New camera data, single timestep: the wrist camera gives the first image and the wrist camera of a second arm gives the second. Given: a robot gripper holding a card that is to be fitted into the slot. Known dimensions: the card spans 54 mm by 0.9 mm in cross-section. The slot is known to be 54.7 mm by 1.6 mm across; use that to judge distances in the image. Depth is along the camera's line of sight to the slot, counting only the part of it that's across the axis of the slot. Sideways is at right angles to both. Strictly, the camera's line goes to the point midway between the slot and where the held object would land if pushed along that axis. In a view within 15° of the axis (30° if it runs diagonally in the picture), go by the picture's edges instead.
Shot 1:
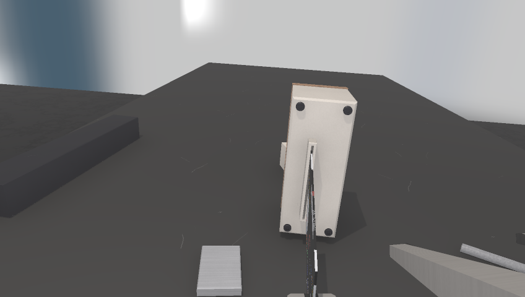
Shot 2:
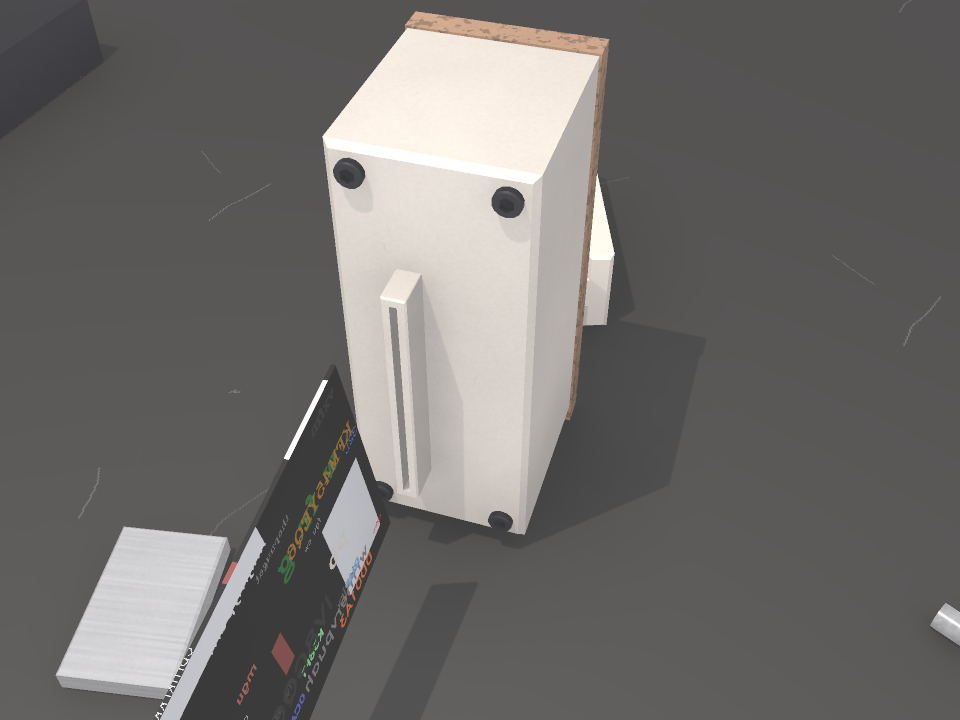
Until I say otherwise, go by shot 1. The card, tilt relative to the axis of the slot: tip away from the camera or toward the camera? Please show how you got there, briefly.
If it were straight, the card would be seen about 27° from end-on
It's seen about 36° from end-on
Its rear end leans 36 - 27 = 9° away from the camera, so its tip points toward the camera
Final answer: toward
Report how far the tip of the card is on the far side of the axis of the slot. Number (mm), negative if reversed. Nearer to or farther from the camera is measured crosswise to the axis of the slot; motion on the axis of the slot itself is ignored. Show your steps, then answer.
Shot 1: tip at (308, 189), slot at (307, 184)
Shot 2: tip at (364, 450), slot at (400, 407)
Let g be the gap along the axis, d the offset away from shot 1's camera, and s the offset to the right in shot 1
s ≈ 0.4 mm
In shot 1 it looks 3.0 mm out along the axis: 0.44 g + 0.9 d = 3.0
In shot 2 it looks 10.5 mm out along the axis: 0.78 g + 0.54 d - 0.33 s = 10.5
Solving: g = 17.1 mm, d = -5.0 mm
Final answer: -5.0
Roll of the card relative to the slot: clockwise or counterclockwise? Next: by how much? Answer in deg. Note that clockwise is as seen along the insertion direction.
counterclockwise, 4°
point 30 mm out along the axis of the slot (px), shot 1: (309, 207)
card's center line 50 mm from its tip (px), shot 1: (310, 250)
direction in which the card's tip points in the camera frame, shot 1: [0.11, -0.49, 0.87]
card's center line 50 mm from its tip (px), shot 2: (253, 698)
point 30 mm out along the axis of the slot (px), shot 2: (343, 519)
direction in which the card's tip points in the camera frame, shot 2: [0.30, -0.76, 0.57]
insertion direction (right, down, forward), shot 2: [0.30, -0.66, 0.69]
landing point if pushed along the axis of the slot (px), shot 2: (396, 389)
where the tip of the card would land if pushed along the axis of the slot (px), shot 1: (307, 177)
